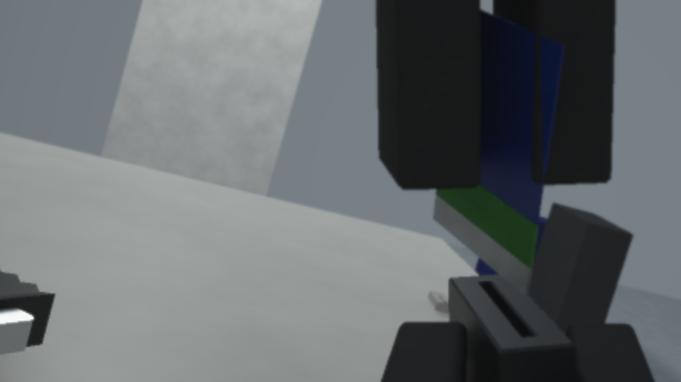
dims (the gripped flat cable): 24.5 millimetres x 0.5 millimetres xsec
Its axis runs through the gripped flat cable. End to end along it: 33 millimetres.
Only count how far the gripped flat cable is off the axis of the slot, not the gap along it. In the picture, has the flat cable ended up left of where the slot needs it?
Yes
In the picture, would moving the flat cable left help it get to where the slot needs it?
No
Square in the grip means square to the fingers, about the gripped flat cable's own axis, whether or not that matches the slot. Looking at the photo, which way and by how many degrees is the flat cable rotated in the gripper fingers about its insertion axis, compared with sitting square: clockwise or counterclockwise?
counterclockwise, 20°
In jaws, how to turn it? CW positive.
+20°
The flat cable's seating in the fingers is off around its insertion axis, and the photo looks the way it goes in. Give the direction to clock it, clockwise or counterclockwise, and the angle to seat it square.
clockwise, 20°
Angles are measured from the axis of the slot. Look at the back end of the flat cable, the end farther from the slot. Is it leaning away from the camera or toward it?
Toward it
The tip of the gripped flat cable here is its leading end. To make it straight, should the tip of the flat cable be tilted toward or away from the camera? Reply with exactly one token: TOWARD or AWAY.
TOWARD
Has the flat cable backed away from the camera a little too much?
No
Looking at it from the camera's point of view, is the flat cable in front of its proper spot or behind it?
front
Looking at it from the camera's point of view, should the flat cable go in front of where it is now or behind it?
behind
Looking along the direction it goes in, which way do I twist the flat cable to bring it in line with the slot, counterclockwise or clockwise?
Twist it 19° clockwise.
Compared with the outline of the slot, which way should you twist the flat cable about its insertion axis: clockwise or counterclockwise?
Twist it clockwise.
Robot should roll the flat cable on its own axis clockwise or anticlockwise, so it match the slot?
clockwise
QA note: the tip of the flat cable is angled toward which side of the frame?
Left
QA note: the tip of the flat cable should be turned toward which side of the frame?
Right
